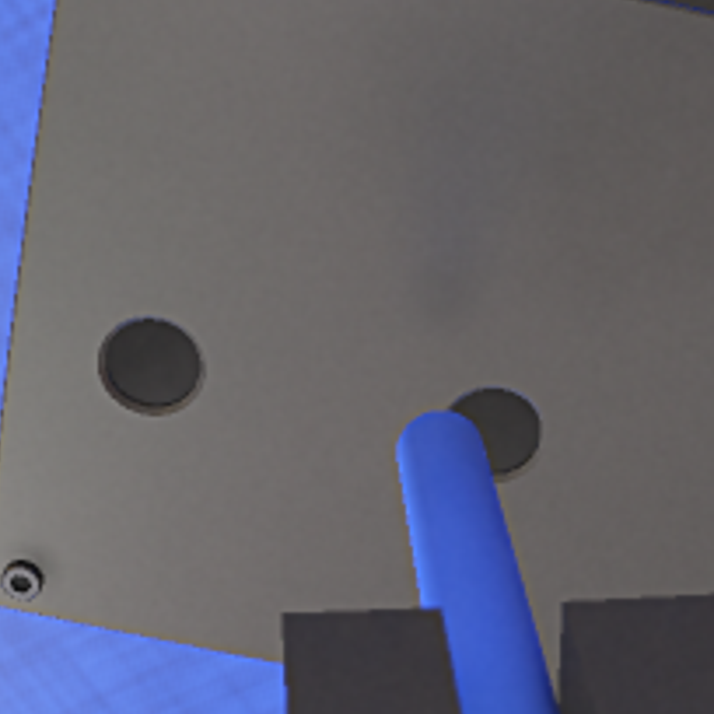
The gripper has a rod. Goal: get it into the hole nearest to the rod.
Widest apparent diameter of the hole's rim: 97 px
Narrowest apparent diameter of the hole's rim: 86 px
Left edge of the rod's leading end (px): (402, 450)
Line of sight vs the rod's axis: 22°
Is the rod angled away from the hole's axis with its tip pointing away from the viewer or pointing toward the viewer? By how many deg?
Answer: Away, 6°
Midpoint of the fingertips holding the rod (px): (497, 703)
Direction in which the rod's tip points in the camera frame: [-0.03, -0.35, 0.93]
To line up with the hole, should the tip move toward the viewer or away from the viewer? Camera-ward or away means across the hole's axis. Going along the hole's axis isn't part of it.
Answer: Away
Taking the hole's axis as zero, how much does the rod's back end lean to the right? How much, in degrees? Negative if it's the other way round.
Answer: 6
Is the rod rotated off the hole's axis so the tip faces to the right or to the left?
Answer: Left
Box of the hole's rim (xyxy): [444, 391, 541, 477]
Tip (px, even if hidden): (439, 448)
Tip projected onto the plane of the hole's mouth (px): (441, 367)
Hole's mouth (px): (493, 435)
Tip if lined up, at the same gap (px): (495, 521)
